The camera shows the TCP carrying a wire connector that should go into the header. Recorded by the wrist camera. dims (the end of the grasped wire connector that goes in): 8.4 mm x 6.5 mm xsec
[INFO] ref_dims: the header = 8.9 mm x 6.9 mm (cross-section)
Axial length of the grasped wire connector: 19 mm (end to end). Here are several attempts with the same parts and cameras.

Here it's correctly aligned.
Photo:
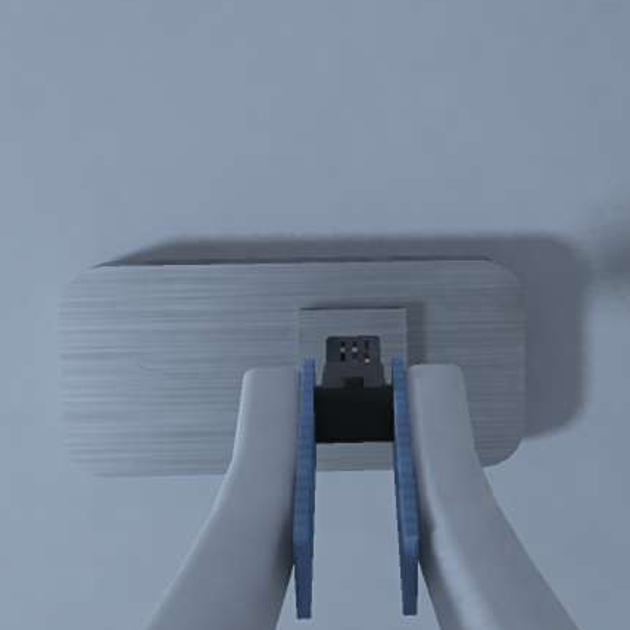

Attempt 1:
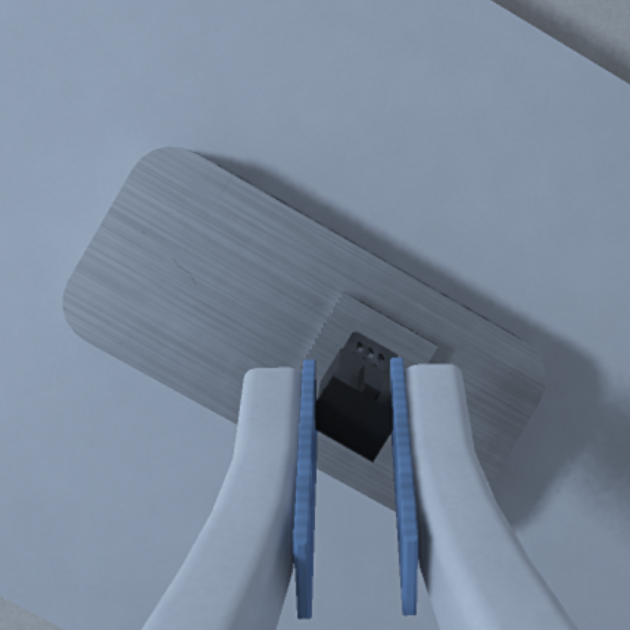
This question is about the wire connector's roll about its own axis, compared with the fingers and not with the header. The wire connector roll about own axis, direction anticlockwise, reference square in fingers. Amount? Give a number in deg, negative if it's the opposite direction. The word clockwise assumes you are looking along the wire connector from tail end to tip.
-32

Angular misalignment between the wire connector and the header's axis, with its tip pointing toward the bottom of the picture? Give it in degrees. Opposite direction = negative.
-5

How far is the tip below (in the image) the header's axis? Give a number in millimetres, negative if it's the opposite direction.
-0.6

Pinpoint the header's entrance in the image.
[366, 361]

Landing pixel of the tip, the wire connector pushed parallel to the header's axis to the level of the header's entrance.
[352, 357]

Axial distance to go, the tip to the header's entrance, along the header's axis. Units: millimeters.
Unclear from nearly end-on: roughly 7 to 26 mm. A side view would help.

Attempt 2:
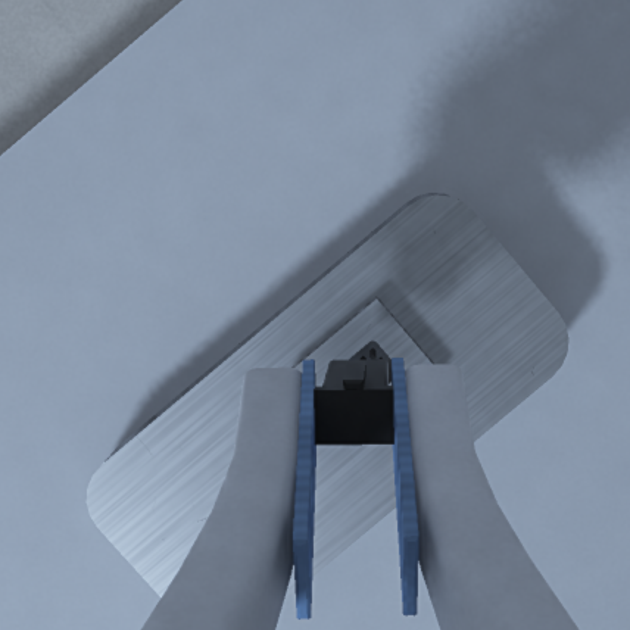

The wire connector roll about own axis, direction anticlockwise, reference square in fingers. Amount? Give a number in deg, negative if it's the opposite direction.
0

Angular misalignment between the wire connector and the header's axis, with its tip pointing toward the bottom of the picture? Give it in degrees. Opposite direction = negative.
-1

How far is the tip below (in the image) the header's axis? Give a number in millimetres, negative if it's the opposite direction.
-1.2

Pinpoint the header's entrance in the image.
[365, 374]

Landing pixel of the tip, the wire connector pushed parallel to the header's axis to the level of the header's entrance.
[359, 366]

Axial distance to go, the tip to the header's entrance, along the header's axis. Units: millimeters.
Unclear from nearly end-on: roughly 0 to 17 mm. A side view would help.

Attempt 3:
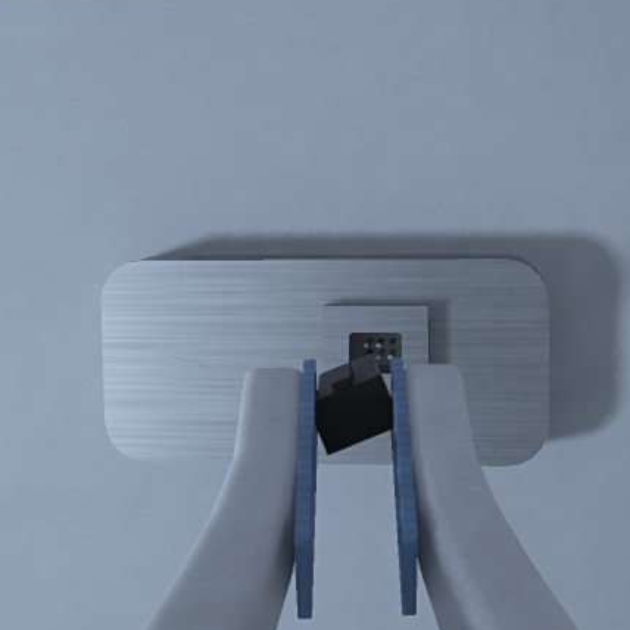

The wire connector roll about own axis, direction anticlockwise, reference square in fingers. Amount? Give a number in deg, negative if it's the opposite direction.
21

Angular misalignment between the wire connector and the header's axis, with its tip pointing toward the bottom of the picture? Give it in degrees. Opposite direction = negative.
0

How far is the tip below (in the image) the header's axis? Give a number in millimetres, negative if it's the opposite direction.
0.0

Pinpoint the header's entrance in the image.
[375, 353]

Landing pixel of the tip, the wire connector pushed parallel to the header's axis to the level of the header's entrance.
[375, 353]

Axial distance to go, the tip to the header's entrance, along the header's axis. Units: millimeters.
Unclear from nearly end-on: roughly 13 to 32 mm. A side view would help.

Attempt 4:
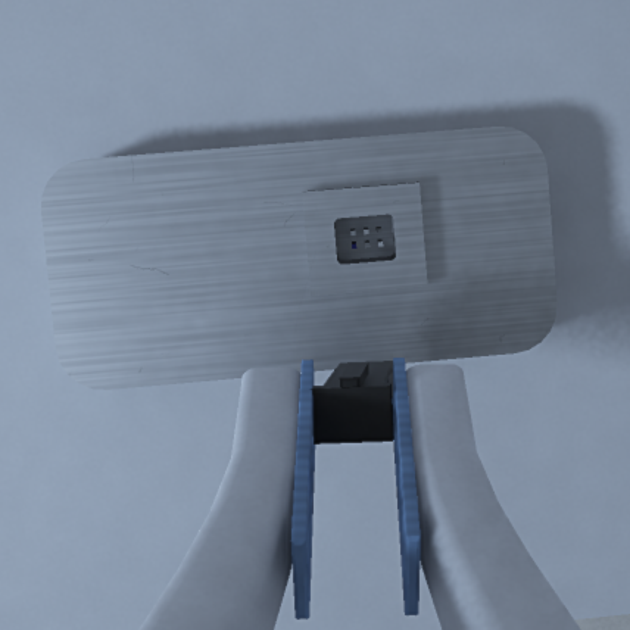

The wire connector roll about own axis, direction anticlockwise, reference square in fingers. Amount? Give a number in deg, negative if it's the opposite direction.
2

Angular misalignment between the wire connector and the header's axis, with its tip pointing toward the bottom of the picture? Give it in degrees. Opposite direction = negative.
0

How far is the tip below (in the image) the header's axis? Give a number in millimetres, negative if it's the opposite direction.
20.0

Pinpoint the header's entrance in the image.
[365, 239]

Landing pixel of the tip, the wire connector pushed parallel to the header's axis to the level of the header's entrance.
[367, 372]

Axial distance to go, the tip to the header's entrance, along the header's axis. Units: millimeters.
Unclear from nearly end-on: roughly 0 to 14 mm. A side view would help.

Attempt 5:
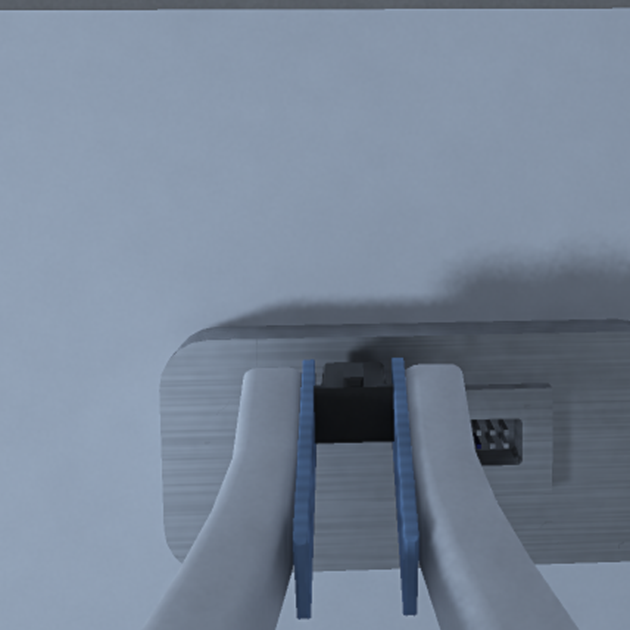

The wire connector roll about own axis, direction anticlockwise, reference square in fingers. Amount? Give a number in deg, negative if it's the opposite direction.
0

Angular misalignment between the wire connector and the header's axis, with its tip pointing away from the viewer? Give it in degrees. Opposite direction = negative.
2

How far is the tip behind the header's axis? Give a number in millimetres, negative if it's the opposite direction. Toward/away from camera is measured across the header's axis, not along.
-13.7

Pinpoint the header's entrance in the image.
[492, 442]

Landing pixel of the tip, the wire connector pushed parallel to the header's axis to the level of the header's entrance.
[353, 383]

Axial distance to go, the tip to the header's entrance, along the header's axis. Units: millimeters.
0.2 mm
